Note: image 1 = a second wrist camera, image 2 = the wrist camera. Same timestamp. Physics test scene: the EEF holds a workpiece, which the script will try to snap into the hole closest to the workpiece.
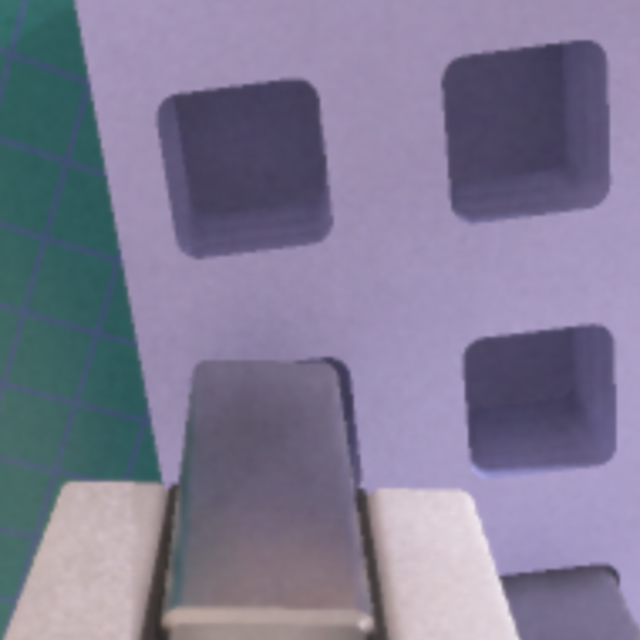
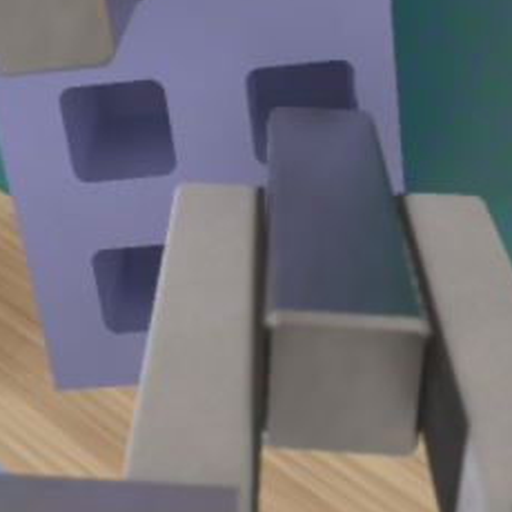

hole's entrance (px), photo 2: [303, 114]
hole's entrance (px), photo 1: [282, 435]
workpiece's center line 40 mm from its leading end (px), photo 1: [265, 597]
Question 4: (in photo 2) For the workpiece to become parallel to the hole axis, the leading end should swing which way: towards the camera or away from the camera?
towards
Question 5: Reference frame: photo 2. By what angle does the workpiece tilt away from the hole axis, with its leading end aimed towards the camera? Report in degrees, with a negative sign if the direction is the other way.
-3
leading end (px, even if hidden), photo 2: [318, 154]
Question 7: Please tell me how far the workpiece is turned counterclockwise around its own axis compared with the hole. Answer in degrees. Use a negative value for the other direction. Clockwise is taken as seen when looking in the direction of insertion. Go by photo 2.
-9
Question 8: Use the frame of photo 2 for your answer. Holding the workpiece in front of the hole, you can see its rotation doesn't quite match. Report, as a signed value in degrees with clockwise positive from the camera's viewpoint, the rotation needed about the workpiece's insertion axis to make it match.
-9 degrees
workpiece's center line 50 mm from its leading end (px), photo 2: [338, 347]
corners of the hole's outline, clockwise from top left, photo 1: [197, 373], [348, 354], [364, 494], [220, 511]
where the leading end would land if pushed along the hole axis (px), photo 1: [264, 406]
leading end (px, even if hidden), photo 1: [263, 426]
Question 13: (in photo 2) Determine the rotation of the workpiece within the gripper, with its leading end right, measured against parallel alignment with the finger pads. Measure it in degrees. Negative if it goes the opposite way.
1
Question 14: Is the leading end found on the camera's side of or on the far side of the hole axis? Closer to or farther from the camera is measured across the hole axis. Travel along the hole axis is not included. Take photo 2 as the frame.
far side
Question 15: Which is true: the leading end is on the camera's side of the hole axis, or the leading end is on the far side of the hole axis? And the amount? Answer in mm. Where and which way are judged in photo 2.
far side, 4.0 mm
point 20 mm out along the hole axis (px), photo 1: [283, 498]
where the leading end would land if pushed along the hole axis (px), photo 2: [316, 134]
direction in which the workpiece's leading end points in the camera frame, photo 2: [0.06, -0.28, 0.96]
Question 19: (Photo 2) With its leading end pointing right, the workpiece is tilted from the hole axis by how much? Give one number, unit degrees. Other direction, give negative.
0
